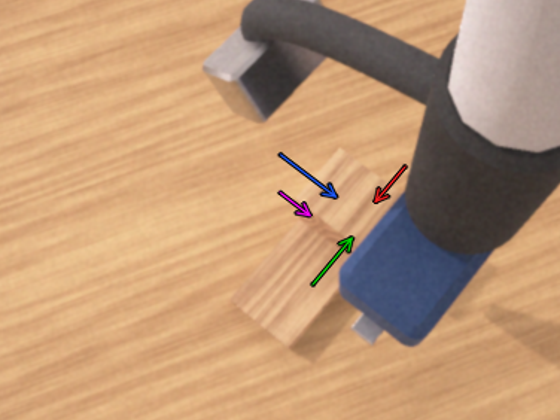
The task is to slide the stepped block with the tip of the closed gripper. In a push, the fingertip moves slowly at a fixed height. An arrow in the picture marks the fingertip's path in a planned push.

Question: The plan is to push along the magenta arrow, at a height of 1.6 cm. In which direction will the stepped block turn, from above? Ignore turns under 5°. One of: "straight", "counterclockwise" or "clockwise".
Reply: straight
